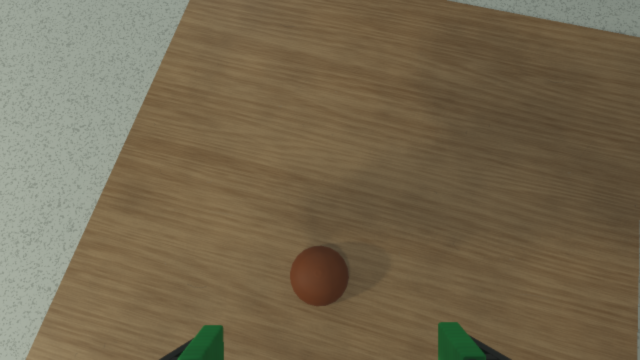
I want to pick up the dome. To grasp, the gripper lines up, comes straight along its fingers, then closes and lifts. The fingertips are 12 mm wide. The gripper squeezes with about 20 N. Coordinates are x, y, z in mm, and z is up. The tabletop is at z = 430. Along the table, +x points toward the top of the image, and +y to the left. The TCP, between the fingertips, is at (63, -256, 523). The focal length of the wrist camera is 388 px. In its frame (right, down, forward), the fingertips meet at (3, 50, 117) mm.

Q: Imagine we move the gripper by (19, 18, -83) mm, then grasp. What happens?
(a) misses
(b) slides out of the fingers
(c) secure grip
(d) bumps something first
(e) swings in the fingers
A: b

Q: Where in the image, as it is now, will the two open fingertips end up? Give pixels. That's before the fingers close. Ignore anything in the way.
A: (233, 291) and (356, 290)

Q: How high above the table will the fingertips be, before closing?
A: 10 mm
